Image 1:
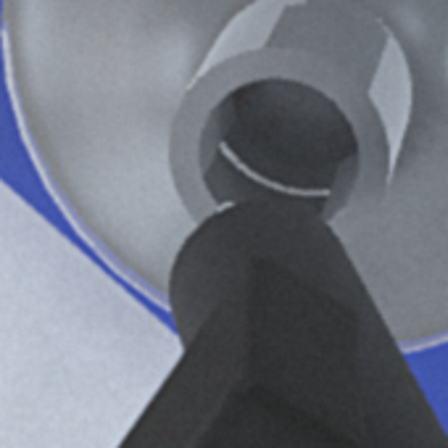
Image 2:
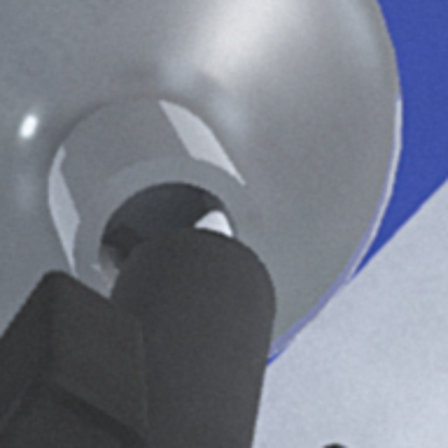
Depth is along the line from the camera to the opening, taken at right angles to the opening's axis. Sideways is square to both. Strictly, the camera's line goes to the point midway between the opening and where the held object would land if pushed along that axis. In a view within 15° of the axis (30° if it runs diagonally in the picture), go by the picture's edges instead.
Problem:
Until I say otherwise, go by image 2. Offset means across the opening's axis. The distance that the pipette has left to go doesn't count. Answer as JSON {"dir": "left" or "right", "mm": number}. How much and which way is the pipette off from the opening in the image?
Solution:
{"dir": "right", "mm": 4.9}

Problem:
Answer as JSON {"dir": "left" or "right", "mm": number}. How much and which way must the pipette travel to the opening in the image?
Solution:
{"dir": "left", "mm": 4.9}

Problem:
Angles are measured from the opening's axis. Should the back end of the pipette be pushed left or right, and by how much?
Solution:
Right, 16°

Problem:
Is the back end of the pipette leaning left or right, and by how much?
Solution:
Left, 16°

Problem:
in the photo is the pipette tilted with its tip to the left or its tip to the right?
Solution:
right

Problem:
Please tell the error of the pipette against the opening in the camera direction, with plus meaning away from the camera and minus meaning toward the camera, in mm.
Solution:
-1.7 mm

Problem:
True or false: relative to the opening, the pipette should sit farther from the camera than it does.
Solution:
True
